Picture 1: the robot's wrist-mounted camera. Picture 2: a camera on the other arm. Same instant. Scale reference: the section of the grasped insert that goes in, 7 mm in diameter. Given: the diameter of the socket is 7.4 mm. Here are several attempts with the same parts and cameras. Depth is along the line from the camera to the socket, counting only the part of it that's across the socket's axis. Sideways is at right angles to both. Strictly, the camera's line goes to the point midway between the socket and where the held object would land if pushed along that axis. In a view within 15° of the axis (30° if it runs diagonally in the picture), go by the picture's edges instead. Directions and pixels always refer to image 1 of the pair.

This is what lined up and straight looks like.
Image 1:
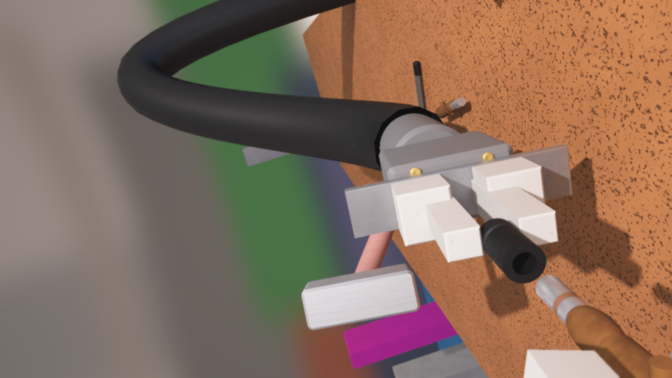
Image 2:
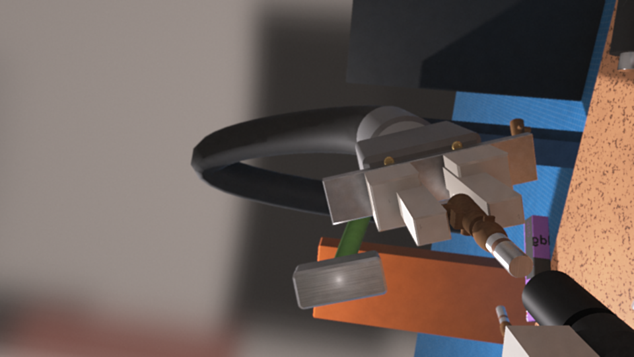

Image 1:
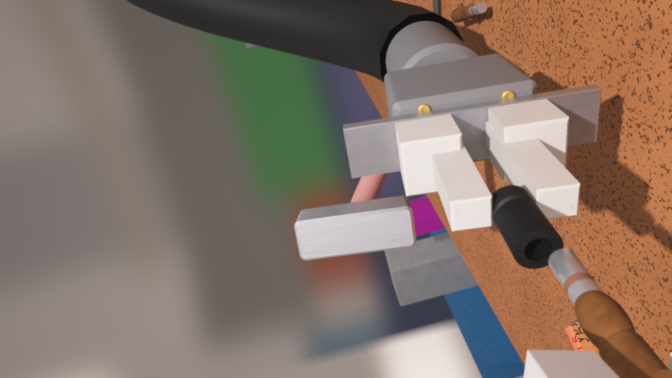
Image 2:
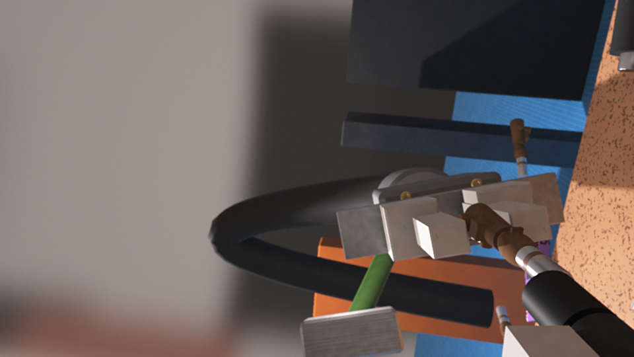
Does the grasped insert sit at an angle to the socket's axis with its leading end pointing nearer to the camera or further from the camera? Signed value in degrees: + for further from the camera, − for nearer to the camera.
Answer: 2
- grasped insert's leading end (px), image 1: (561, 258)
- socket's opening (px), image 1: (538, 249)
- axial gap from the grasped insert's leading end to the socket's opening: 3.7 mm

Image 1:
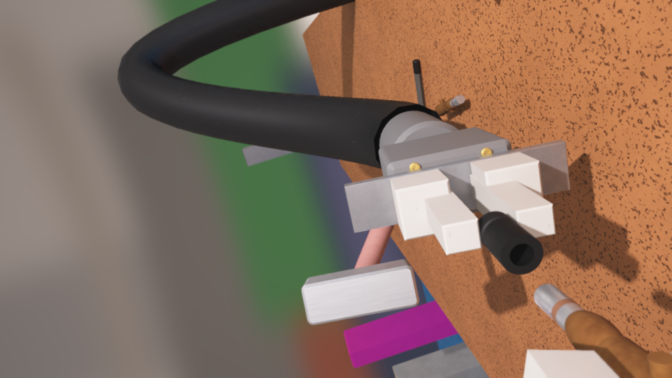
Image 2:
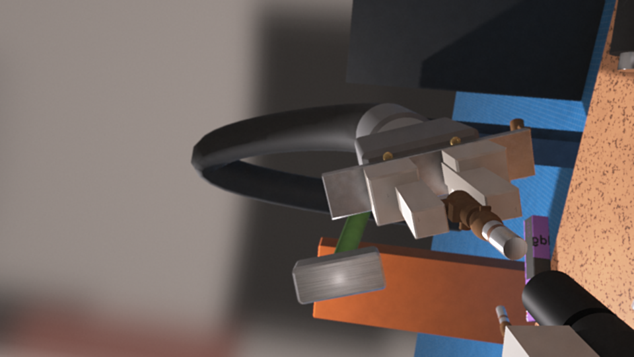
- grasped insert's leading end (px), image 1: (546, 295)
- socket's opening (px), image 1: (521, 254)
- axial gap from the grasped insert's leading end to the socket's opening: 17.4 mm
